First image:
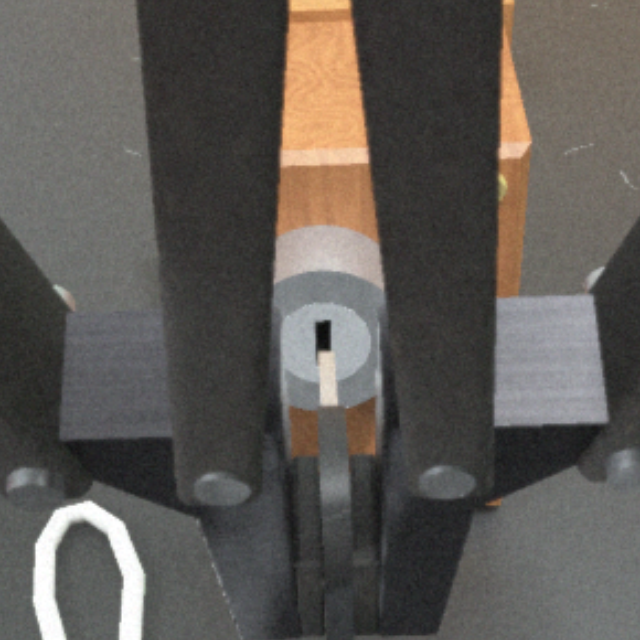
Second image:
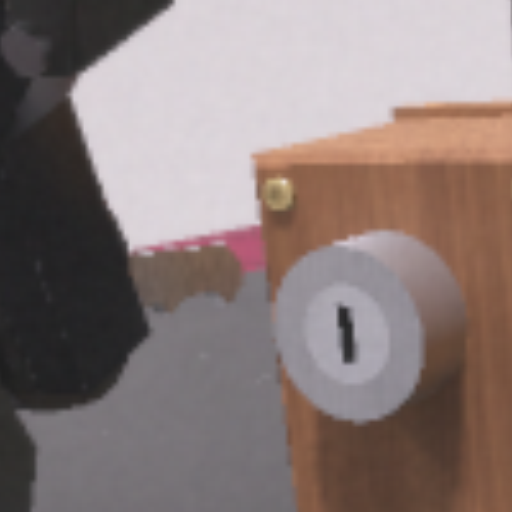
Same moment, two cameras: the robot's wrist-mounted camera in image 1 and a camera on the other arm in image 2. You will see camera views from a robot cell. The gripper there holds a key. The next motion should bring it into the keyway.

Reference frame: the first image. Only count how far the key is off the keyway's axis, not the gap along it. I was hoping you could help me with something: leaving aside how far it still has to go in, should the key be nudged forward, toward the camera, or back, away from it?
back
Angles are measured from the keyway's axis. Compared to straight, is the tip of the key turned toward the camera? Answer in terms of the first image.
No
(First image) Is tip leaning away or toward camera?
away
